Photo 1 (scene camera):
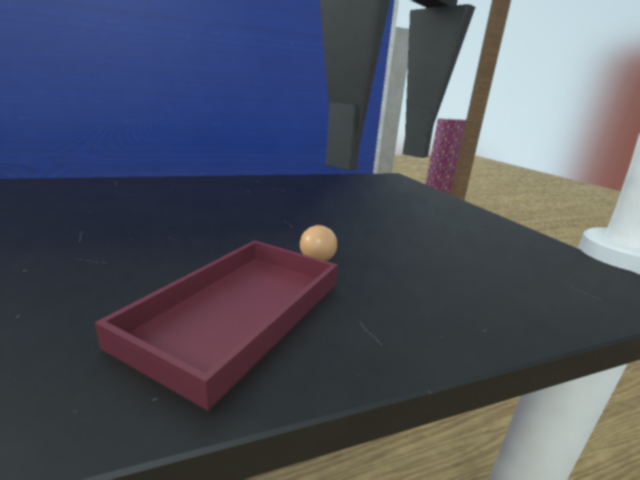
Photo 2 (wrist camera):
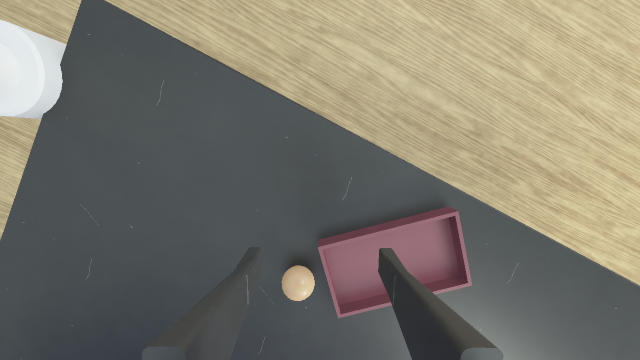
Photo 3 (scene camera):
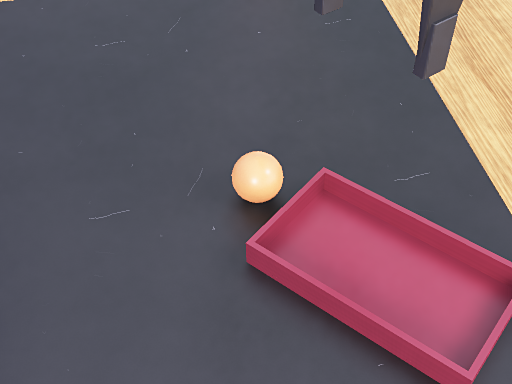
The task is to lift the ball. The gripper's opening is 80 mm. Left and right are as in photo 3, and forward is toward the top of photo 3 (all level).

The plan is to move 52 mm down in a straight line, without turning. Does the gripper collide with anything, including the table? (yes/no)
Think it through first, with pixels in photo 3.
Path of the gripper's tip: (375, 37) to (365, 104)
Height above the table: 114 mm to 62 mm
Nothing is in the way.
Answer: no
